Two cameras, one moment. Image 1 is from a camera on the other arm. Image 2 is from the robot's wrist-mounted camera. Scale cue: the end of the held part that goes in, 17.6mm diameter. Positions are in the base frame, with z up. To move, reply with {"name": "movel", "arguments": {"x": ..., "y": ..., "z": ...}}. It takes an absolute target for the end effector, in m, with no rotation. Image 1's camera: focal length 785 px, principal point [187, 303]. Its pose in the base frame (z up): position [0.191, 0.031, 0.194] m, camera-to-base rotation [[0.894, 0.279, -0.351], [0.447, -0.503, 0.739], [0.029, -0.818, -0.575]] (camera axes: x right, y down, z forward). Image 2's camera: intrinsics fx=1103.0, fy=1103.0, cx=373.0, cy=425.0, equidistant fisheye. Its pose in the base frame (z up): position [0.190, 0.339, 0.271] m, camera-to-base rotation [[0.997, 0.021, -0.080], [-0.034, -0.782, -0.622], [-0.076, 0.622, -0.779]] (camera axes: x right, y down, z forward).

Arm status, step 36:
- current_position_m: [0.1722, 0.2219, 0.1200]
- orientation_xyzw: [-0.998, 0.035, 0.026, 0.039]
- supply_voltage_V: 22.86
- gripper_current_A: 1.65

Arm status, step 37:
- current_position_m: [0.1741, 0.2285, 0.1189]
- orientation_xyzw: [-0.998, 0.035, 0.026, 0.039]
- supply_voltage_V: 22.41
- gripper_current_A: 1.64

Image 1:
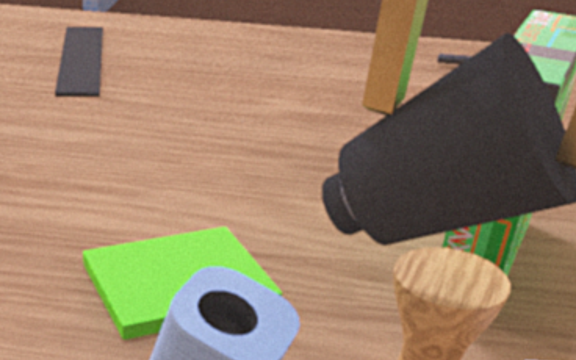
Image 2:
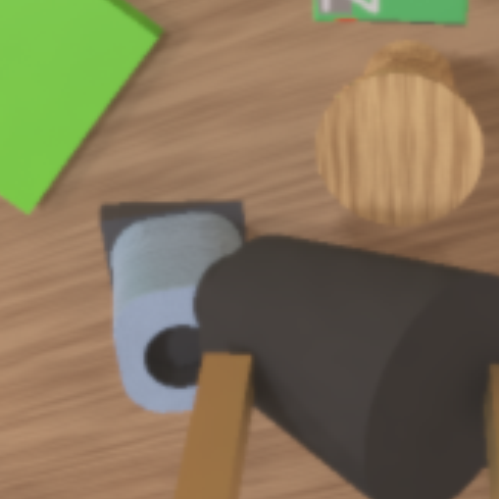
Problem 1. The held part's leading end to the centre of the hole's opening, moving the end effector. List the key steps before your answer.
Now at [0.1741, 0.2285, 0.1189]
Move by [-0.0184, -0.0313, -0.0232]
x: 0.1741 - 0.0184 = 0.1557
y: 0.2285 - 0.0313 = 0.1972
z: 0.1189 - 0.0232 = 0.0957
So: {"name": "movel", "arguments": {"x": 0.1557, "y": 0.1972, "z": 0.0957}}
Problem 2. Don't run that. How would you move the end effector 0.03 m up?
{"name": "movel", "arguments": {"x": 0.1741, "y": 0.2285, "z": 0.1489}}
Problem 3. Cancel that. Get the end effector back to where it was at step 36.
{"name": "movel", "arguments": {"x": 0.1722, "y": 0.2219, "z": 0.1200}}
